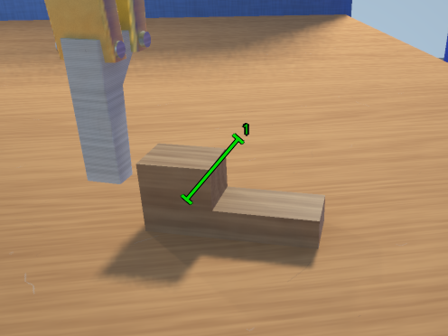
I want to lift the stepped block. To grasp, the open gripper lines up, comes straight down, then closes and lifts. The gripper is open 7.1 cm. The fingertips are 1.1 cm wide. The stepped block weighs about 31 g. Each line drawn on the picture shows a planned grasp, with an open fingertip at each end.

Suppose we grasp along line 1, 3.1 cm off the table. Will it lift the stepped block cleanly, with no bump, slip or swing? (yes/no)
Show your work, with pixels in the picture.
Open fingertips: (186, 199) and (238, 138)
Way in: clear.
The fingers overlap it by 0.5 cm from their tips.
Width at the pads: 2.5 cm
Once gripped, the pads press on it head-on.
Weight: about 31 g
Center of mass: (217, 199), 0.1 cm horizontally from the middle of where it's gripped
The pads can hold that.
Answer: yes
